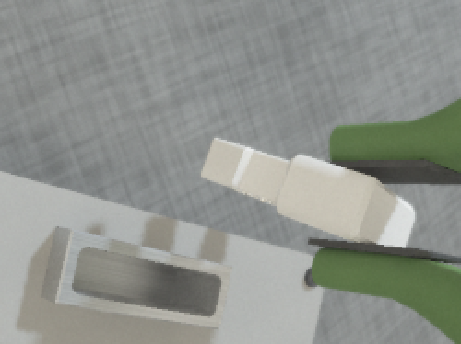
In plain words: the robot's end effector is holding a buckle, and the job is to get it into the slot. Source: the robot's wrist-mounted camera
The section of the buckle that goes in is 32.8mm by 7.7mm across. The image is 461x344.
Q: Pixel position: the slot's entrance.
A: (152, 284)
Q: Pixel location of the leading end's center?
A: (242, 172)
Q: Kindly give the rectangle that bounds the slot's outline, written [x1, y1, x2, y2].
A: [70, 244, 223, 318]
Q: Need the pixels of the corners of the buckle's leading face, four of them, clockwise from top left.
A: (214, 137), (276, 169), (264, 202), (199, 176)
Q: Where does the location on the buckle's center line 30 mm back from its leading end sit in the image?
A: (378, 219)
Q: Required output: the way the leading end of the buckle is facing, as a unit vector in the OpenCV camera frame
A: [-0.79, -0.28, 0.54]
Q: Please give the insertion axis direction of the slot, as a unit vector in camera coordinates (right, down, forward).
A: [-0.57, 0.00, 0.82]
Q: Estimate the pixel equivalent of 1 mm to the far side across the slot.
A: 4.3
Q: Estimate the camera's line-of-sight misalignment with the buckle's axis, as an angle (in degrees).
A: 62 deg
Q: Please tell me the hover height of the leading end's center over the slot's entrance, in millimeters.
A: 6.6 mm
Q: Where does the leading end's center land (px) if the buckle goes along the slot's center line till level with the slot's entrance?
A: (221, 172)
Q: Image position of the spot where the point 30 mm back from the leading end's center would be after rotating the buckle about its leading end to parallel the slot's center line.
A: (356, 173)
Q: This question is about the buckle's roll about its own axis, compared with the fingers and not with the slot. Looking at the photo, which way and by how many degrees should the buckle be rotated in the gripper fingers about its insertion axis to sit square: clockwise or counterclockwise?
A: counterclockwise, 2°
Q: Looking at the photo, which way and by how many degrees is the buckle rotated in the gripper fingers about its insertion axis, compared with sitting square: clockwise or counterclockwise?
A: clockwise, 2°
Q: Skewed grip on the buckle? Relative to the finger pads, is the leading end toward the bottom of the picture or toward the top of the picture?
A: Up
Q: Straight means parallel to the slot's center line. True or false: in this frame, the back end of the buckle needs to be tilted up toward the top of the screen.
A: True
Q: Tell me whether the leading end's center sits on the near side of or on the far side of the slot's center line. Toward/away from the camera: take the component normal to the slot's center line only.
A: Far side
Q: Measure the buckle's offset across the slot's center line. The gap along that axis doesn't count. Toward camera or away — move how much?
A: 13.9 mm toward the camera.
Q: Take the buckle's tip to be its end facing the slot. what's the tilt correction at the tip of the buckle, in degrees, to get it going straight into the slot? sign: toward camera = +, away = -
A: -23°
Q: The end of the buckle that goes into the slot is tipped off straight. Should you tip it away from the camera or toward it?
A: away
